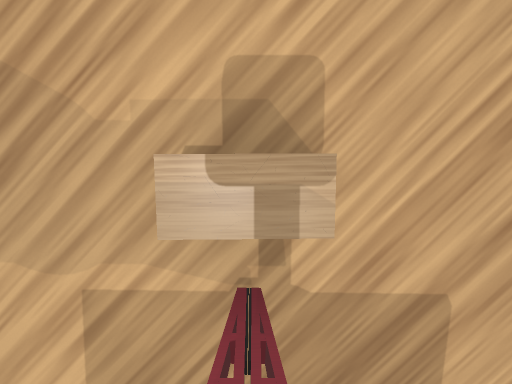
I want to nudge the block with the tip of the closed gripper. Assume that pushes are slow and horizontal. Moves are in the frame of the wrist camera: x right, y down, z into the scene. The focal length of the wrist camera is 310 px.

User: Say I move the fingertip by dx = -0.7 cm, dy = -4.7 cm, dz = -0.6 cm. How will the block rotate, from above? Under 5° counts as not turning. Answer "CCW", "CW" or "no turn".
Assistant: CW
